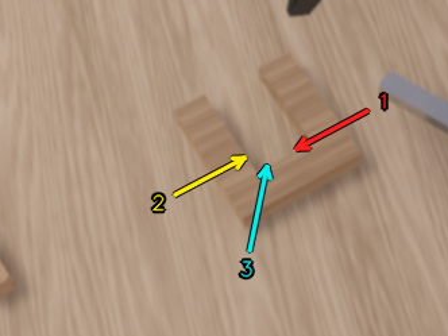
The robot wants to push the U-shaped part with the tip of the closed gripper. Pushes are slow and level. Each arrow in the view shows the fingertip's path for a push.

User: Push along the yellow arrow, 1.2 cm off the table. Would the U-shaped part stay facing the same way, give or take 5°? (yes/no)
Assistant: yes
